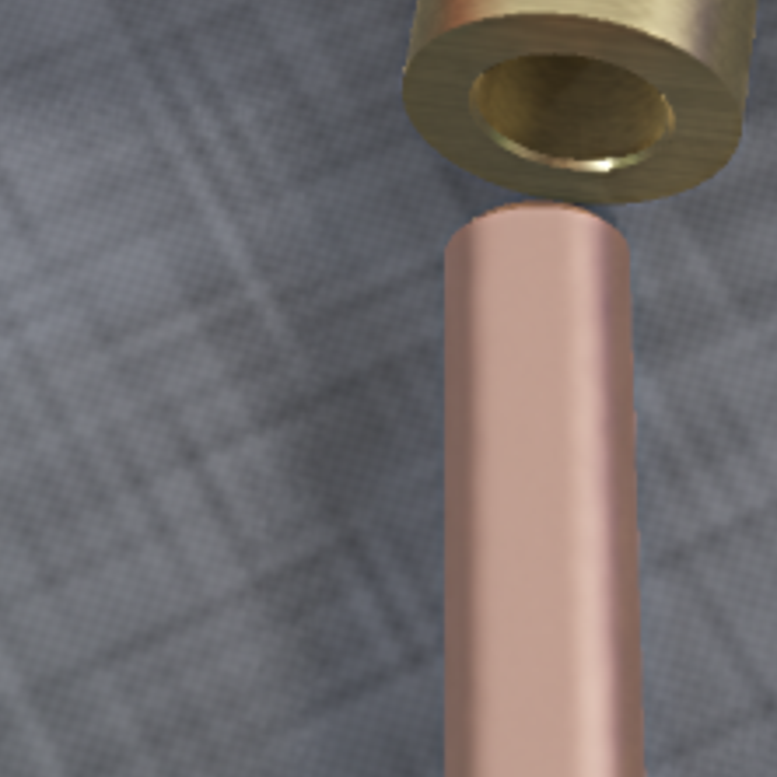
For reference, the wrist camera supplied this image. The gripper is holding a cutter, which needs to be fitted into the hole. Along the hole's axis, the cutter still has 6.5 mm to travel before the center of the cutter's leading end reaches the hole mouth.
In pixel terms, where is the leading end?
x=536, y=239
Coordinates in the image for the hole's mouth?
x=571, y=113
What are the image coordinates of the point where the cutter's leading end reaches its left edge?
x=463, y=237
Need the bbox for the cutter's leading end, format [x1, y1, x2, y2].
[463, 201, 610, 276]
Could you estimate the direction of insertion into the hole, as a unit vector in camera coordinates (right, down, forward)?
[0.13, -0.90, 0.42]
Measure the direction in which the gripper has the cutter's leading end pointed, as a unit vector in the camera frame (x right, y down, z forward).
[-0.01, -0.91, 0.42]
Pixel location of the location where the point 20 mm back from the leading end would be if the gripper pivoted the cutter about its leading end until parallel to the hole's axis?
x=475, y=634
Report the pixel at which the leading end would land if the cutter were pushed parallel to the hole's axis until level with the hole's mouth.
x=555, y=122
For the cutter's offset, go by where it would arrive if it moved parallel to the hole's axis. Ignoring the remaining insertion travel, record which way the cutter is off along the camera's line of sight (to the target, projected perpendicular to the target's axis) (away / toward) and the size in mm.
Away, 0.9 mm
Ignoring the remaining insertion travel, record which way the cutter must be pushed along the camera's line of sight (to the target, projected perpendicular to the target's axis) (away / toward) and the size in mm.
Toward, 0.9 mm
